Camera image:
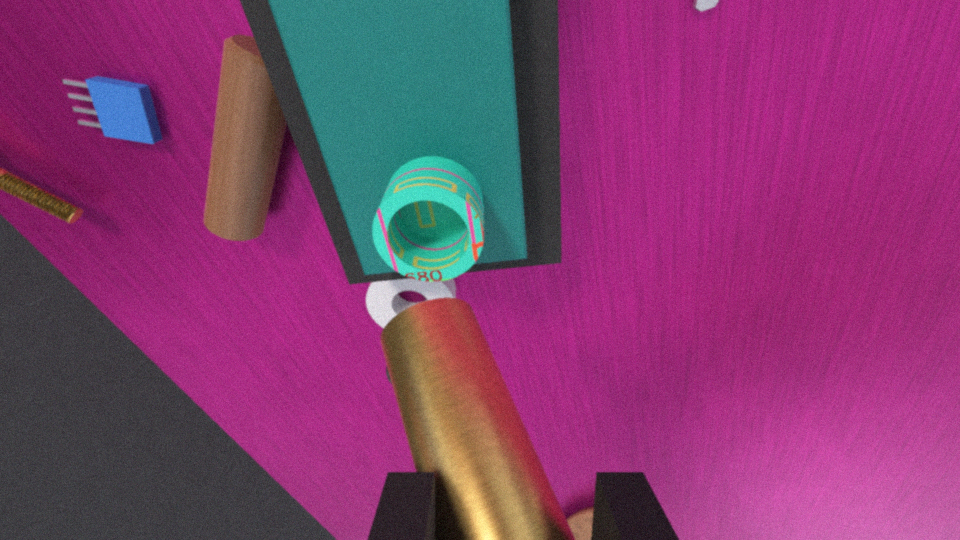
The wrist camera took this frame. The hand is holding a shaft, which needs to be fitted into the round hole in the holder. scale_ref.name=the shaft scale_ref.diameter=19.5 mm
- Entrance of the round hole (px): x=428, y=237
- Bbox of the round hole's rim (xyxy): [387, 200, 469, 270]
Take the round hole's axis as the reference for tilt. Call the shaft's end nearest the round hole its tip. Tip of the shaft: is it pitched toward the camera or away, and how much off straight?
Toward, 12°
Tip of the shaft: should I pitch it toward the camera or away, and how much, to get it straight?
Away, 12°
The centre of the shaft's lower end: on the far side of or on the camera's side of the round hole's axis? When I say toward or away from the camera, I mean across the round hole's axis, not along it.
Camera's side
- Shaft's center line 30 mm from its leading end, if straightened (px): x=407, y=472
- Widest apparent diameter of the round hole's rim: 82 px
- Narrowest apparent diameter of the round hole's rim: 69 px
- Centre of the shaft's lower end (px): x=428, y=328
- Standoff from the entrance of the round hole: 35.5 mm
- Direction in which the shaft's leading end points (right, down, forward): [-0.36, -0.74, 0.57]
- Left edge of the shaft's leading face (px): x=380, y=338
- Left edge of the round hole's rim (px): x=387, y=230
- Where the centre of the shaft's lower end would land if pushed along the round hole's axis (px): x=441, y=236
